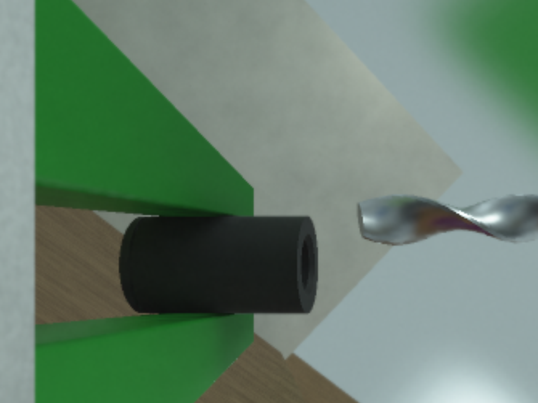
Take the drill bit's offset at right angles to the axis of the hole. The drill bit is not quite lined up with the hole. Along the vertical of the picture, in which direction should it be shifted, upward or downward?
Downward
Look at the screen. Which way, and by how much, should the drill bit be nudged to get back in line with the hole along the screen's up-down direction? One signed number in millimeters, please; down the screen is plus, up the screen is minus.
+6.6 mm
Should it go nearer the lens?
No
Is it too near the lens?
Yes
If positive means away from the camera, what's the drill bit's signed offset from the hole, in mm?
-2.1 mm
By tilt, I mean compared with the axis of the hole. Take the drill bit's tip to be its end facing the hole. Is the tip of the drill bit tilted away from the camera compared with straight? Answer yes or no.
no
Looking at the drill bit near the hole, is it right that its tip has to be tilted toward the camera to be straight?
No
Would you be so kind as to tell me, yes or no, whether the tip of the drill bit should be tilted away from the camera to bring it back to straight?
Yes
